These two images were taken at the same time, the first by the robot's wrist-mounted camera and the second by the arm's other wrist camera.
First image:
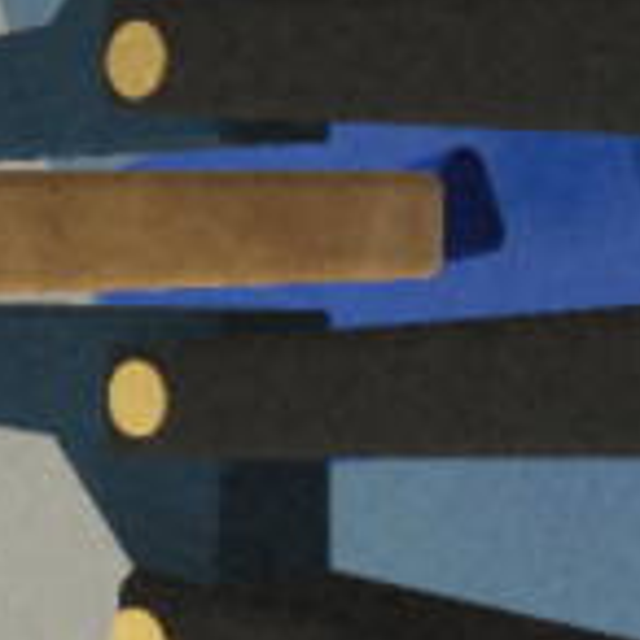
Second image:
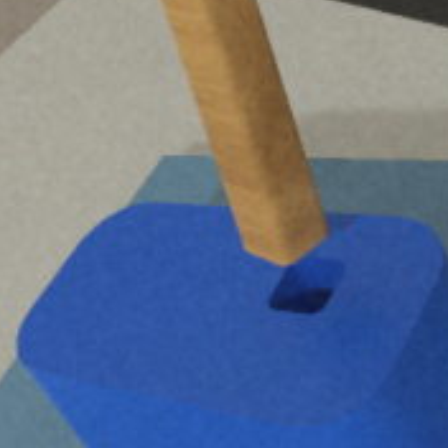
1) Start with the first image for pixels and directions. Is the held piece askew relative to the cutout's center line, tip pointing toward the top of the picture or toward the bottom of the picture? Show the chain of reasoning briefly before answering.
Tip at (396, 224)
30 mm back along its center line: (174, 229)
If it were straight, that would be at (158, 300)
The difference has a component of 62.5 px toward the top of the picture
At about 11.21 px/mm, that's 62.5 / 11.21 = 5.6 mm
Its tail end leans asin(5.6 / 30) = 11° that way, so its tip points toward the bottom of the picture
Final answer: down
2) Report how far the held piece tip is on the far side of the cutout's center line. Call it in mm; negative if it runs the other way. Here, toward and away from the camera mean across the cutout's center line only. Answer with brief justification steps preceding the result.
The first image: tip at (396, 224), cutout at (451, 206)
The second image: tip at (286, 239), cutout at (306, 284)
Let g be the gap along the axis, d the offset away from the first image's camera, and s the offset downward in the first image
s ≈ 0.1 mm
In the first image it looks 5.2 mm out along the axis: 0.68 g + 0.73 d = 5.2
In the second image it looks 1.2 mm across the axis (right is positive): -0.64 d - 0.77 s = 1.2
Solving: g = 9.8 mm, d = -2.0 mm
Final answer: -2.0
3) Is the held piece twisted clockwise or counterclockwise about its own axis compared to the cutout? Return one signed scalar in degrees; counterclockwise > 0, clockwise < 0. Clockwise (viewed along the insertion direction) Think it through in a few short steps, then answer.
Across its tip, its midline runs from (396, 278) to (396, 171)
Matched to the cutout, that would run from (405, 277) to (387, 172)
So it's rolled about 12° clockwise
Final answer: -12
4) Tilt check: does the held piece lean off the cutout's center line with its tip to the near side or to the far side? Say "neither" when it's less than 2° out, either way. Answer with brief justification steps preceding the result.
Tip at (396, 224)
30 mm back along its center line: (174, 229)
If it were straight, that would be at (158, 300)
The difference has a component of 30.7 px to the near side
At about 7.49 px/mm, that's 30.7 / 7.49 = 4.1 mm
Its tail end leans asin(4.1 / 30) = 8° that way, so its tip points to the far side
Final answer: far side
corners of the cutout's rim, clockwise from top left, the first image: (395, 166), (477, 141), (511, 247), (426, 268)
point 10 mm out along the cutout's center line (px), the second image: (275, 236)
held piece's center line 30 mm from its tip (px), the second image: (229, 62)
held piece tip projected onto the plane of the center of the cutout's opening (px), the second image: (317, 286)
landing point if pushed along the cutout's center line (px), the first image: (467, 202)
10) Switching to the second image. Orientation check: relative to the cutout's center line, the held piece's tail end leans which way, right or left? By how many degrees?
right, 13°
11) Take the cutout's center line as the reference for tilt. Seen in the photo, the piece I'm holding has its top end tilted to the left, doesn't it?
No
